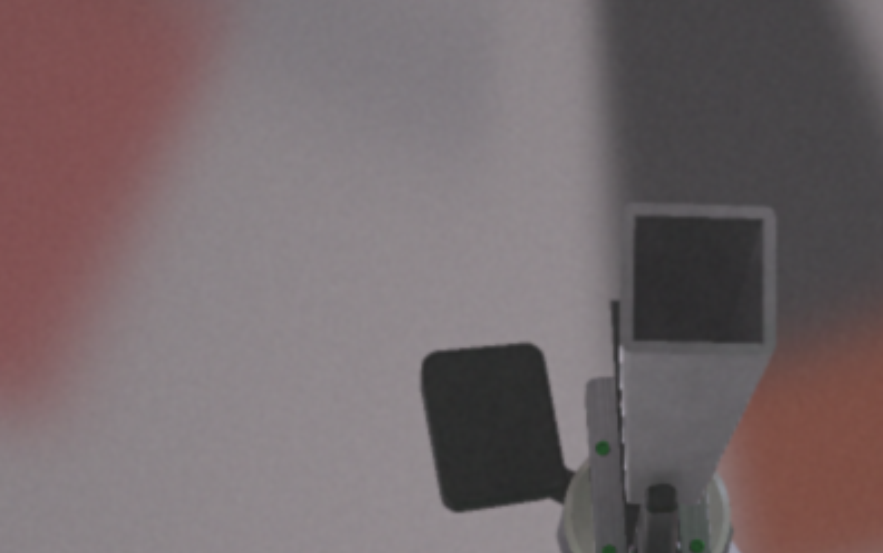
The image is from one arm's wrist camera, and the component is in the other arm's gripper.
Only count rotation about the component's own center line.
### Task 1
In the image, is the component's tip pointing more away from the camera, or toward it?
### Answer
Toward

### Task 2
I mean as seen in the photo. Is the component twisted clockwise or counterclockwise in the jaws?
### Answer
Clockwise
